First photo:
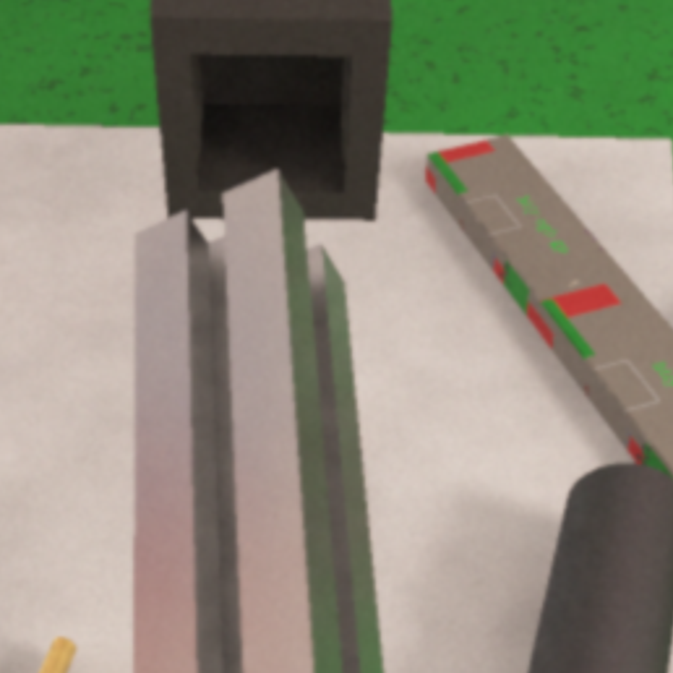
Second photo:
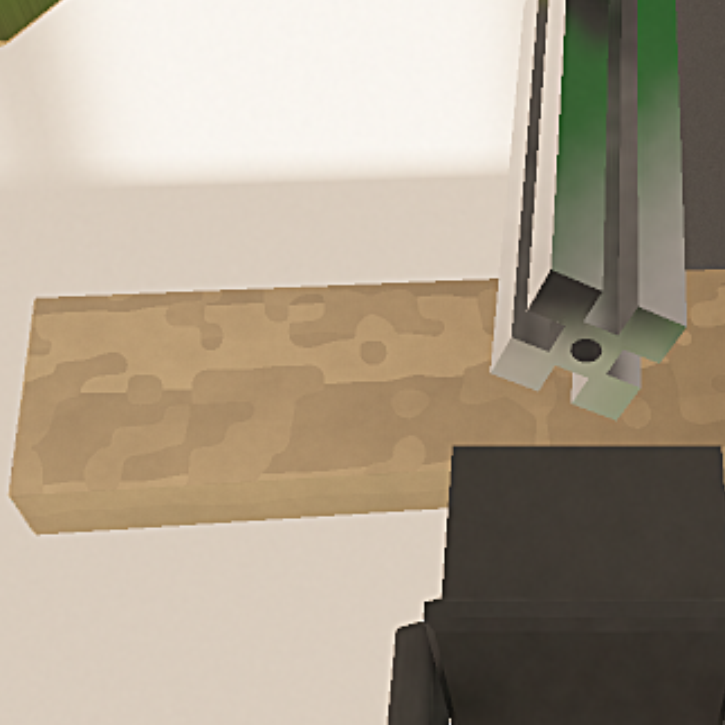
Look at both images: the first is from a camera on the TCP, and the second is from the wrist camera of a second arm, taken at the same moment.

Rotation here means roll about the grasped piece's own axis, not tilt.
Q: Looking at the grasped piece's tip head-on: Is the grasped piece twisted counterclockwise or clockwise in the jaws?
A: Clockwise

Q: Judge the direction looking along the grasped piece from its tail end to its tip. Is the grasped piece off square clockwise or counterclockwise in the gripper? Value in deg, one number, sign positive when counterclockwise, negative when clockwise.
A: 26.7
